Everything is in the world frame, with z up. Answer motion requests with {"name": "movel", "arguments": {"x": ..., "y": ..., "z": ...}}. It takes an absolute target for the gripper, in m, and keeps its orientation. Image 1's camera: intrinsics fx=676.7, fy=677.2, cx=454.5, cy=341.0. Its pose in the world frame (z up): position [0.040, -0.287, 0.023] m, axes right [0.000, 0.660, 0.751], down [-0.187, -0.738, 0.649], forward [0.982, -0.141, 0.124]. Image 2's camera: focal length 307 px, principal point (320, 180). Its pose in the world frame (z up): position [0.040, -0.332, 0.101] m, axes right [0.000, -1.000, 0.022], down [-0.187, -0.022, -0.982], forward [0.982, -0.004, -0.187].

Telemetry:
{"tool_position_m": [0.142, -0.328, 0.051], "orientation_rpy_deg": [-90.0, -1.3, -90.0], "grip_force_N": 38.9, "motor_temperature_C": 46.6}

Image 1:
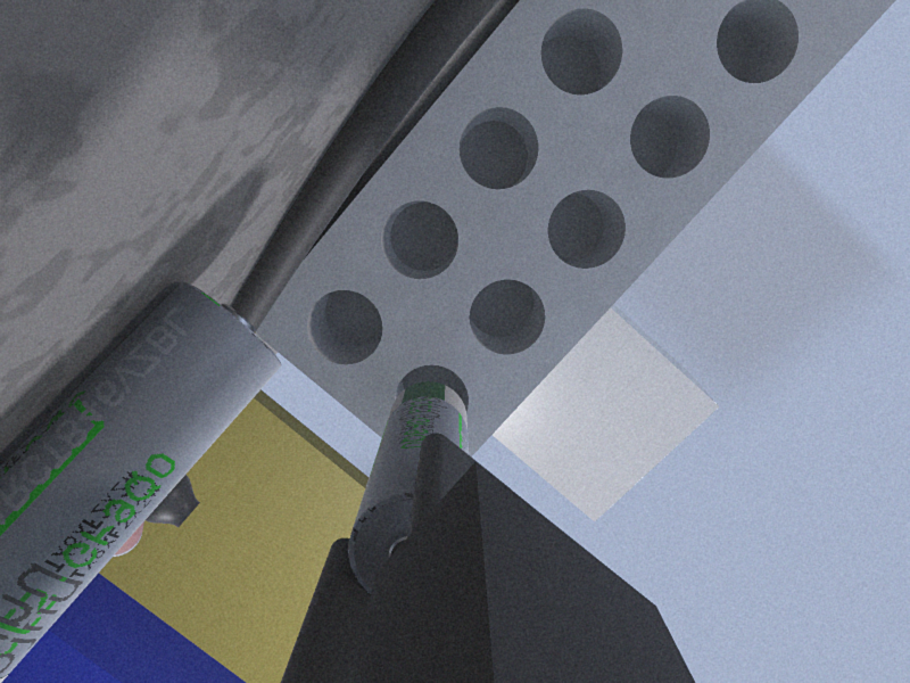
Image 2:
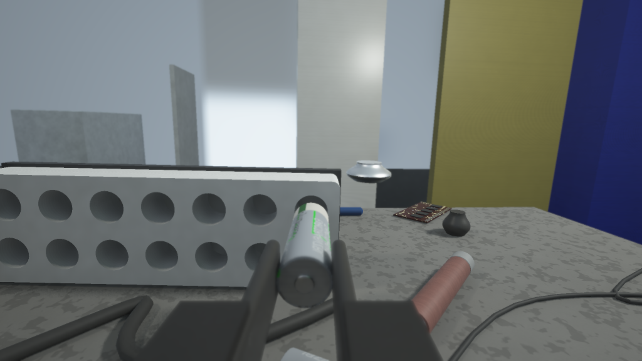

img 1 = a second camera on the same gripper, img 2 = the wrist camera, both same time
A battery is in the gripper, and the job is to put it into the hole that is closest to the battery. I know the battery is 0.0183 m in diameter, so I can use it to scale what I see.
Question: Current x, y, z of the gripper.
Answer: [0.142, -0.328, 0.051]
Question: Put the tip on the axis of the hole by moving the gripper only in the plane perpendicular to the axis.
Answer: {"name": "movel", "arguments": {"x": 0.142, "y": -0.328, "z": 0.051}}
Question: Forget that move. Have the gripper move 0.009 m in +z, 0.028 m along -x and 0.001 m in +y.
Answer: {"name": "movel", "arguments": {"x": 0.114, "y": -0.327, "z": 0.060}}
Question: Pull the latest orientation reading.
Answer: [-90.0, -1.3, -90.0]
